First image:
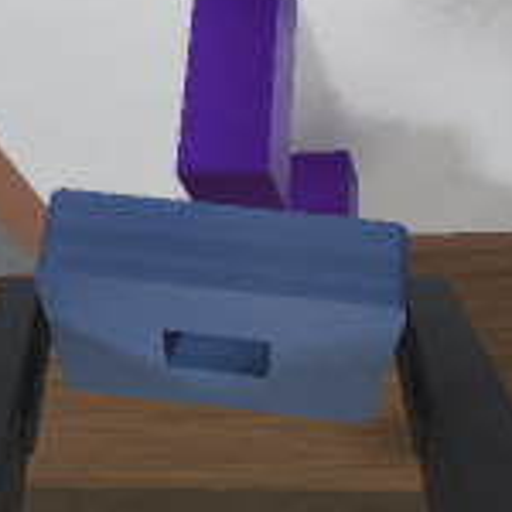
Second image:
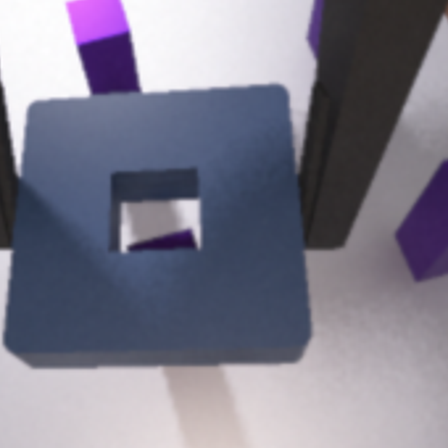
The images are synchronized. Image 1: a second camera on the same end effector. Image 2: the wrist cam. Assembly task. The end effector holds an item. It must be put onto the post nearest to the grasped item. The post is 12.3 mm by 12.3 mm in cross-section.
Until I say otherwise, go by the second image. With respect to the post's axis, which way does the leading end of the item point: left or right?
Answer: Right
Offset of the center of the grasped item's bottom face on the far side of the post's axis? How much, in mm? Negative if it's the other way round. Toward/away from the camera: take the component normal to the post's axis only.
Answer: 1
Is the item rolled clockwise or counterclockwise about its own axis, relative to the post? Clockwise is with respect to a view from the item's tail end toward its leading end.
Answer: Clockwise
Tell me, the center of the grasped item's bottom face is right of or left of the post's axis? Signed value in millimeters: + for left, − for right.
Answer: 0
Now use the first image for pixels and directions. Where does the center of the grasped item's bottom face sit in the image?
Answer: [225, 275]
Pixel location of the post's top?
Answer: [232, 193]
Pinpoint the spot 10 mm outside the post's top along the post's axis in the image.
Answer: [227, 264]
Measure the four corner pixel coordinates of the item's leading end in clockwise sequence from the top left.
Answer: [48, 185], [410, 222], [371, 350], [77, 317]
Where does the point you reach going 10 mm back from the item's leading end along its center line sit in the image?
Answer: [217, 352]
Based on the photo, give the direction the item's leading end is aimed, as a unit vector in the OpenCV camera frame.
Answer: [0.12, -0.82, 0.56]
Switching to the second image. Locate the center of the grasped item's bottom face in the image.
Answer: [161, 237]
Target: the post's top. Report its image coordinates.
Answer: [167, 267]
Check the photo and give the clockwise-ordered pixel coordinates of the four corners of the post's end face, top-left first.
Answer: [125, 245], [192, 227], [211, 290], [142, 309]
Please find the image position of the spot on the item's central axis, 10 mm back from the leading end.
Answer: [154, 209]
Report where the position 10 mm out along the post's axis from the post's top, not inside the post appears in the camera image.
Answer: [163, 245]
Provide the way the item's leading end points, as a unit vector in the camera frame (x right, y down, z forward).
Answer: [0.11, 0.40, 0.91]
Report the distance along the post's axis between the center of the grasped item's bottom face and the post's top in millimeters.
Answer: 12 mm
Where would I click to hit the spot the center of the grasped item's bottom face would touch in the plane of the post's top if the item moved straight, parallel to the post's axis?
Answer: [166, 263]
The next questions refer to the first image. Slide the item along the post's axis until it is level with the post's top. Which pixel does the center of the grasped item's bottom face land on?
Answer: [231, 190]
